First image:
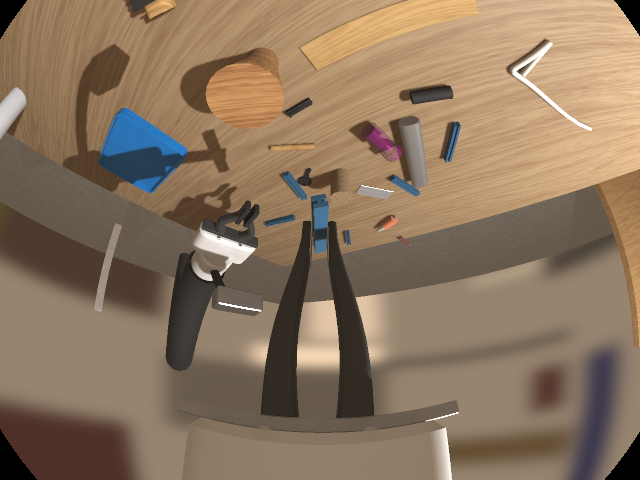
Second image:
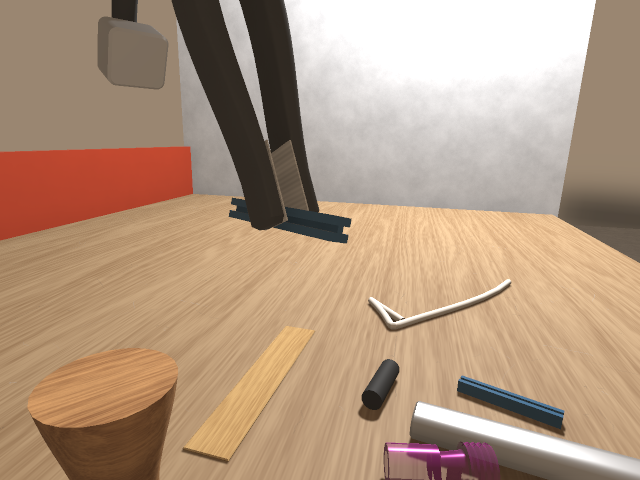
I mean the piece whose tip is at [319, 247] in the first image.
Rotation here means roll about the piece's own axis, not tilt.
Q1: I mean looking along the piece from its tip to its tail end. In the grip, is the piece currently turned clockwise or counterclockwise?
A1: Clockwise
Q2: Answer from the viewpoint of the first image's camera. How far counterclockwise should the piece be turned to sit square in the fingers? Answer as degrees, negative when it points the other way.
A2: -14
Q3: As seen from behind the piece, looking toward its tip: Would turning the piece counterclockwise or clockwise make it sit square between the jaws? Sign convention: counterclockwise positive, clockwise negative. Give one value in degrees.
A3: -14
